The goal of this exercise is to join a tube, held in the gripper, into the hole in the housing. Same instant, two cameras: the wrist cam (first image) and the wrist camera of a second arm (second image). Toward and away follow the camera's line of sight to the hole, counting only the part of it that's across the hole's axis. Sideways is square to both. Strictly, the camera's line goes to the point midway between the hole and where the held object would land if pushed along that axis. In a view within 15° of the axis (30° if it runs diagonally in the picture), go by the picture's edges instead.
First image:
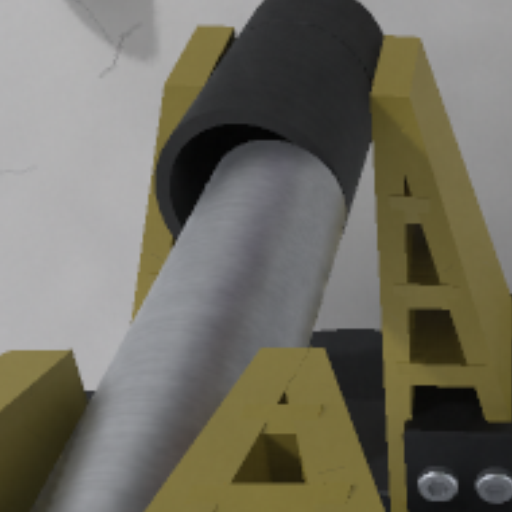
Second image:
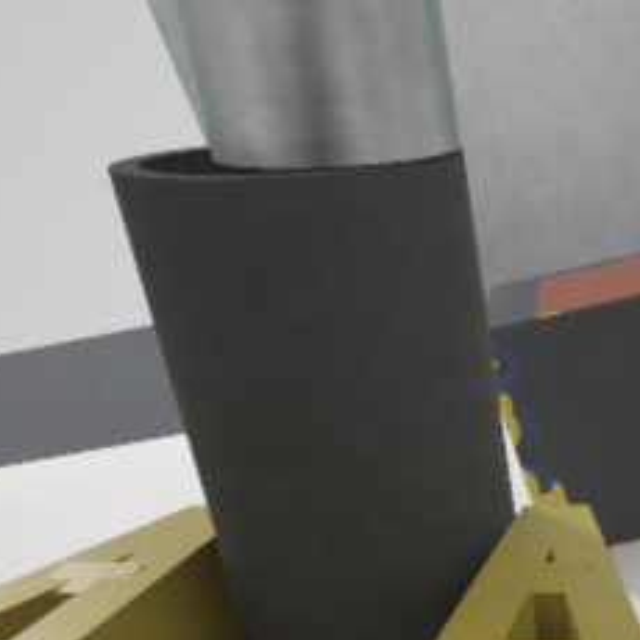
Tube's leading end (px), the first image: (278, 205)
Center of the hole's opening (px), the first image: (251, 202)
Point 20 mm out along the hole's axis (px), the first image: (203, 302)
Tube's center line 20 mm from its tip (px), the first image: (236, 308)
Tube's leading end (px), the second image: (341, 150)
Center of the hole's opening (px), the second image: (293, 155)
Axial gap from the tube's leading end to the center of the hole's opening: 0 mm
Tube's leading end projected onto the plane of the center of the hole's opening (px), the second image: (342, 155)
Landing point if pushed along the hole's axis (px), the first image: (279, 203)
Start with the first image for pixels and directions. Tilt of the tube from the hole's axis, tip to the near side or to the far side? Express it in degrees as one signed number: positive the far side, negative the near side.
-1
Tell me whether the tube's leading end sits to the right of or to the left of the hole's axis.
Right
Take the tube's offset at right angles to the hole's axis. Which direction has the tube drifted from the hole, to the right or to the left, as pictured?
It has drifted to the right.
